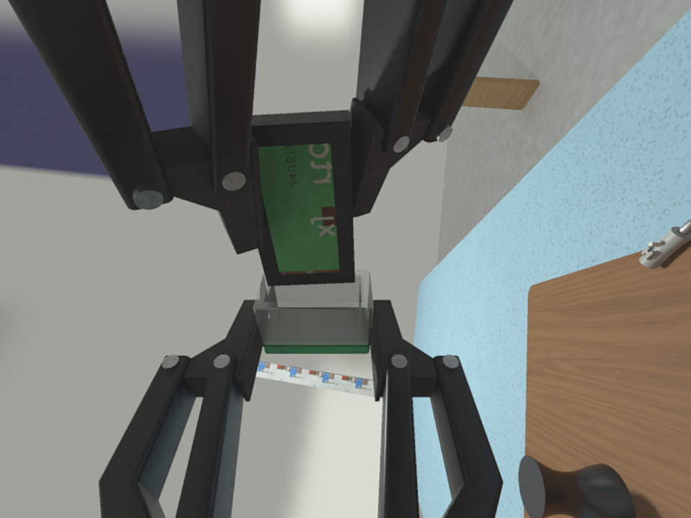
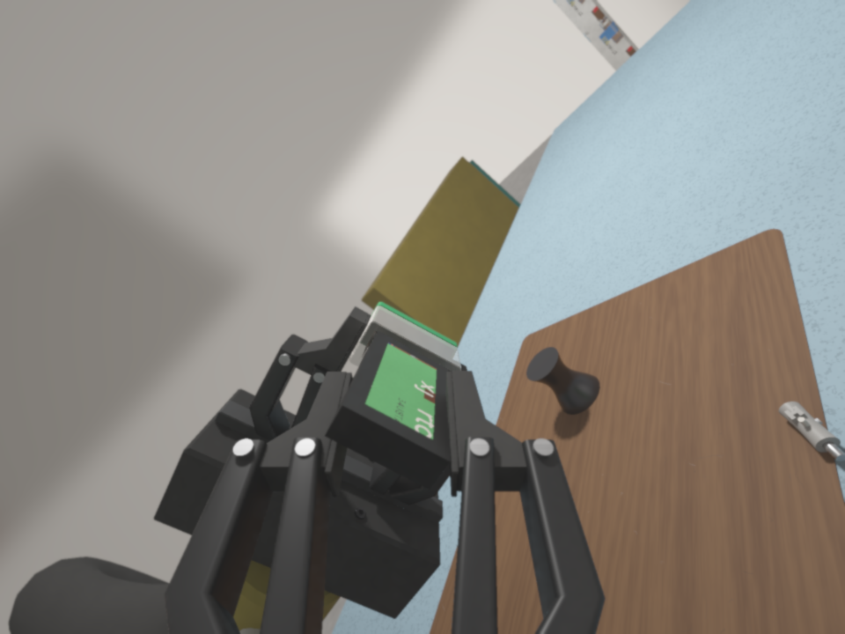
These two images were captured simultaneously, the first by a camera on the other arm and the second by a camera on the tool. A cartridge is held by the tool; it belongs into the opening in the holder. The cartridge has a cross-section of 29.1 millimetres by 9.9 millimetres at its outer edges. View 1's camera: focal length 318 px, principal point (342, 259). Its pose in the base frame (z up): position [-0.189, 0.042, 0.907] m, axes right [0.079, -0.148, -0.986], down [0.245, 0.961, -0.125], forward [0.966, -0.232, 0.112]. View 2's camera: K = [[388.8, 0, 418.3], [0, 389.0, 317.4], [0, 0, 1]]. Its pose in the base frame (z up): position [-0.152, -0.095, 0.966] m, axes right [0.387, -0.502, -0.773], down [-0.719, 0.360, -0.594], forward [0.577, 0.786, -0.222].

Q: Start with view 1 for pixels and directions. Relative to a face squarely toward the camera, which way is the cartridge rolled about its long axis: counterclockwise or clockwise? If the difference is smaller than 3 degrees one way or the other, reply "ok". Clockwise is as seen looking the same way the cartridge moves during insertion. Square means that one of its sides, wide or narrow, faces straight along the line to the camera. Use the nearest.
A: Clockwise

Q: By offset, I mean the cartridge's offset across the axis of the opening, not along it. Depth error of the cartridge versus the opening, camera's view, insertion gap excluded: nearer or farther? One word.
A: farther

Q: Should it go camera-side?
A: Yes.

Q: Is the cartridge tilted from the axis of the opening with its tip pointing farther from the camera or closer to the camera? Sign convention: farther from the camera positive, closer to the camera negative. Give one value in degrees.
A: 0

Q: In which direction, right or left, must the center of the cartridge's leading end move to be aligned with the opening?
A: Right

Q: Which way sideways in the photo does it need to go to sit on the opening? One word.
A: right

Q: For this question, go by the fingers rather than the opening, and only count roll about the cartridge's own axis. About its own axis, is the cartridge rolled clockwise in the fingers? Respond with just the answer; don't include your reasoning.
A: Yes

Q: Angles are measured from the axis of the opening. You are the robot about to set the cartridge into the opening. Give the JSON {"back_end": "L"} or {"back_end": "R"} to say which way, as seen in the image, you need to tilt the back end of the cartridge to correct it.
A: {"back_end": "R"}
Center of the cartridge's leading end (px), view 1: (312, 274)
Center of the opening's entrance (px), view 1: (315, 287)
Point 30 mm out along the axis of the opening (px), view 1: (309, 210)
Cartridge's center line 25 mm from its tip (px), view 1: (303, 210)
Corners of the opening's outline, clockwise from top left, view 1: (272, 276), (360, 276), (361, 300), (266, 300)
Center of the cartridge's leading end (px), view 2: (407, 360)
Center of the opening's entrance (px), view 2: (405, 365)
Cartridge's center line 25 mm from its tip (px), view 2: (399, 395)
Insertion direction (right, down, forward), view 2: [0.02, -0.33, 0.94]
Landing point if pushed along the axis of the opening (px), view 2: (407, 357)
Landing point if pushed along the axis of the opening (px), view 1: (312, 281)

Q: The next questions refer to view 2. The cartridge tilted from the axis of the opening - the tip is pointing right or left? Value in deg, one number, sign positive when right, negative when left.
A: +3

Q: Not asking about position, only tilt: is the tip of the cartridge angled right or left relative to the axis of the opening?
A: Right
